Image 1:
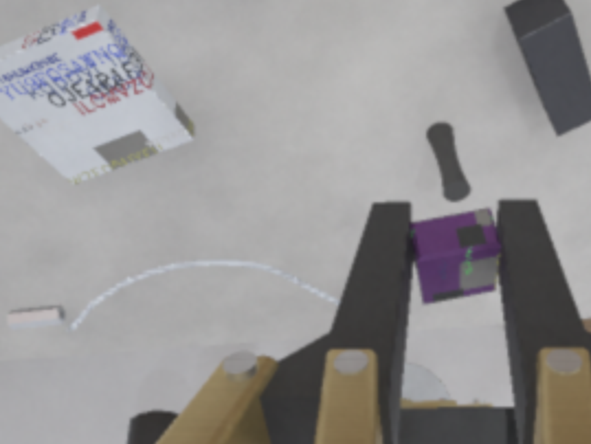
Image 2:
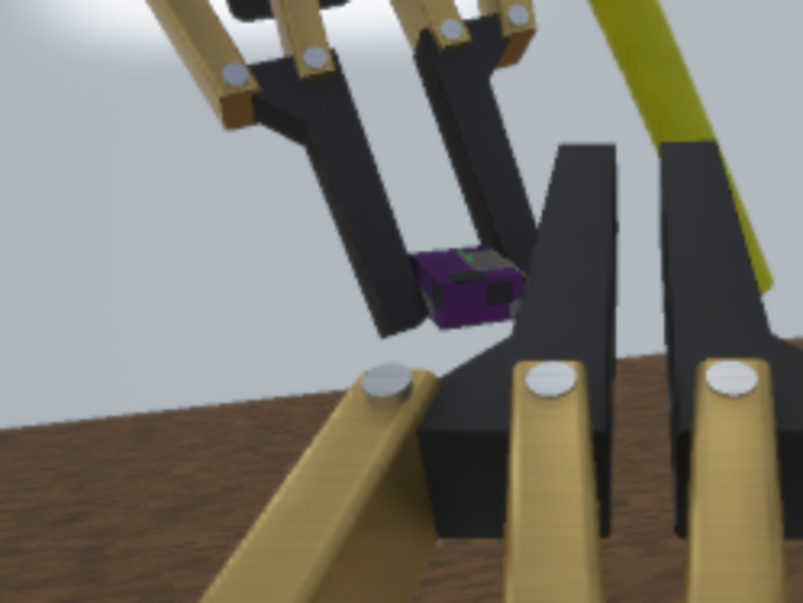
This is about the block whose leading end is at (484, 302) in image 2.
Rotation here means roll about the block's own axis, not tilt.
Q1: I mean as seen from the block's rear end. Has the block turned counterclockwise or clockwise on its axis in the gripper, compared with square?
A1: counterclockwise
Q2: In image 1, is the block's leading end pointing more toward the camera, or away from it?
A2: away
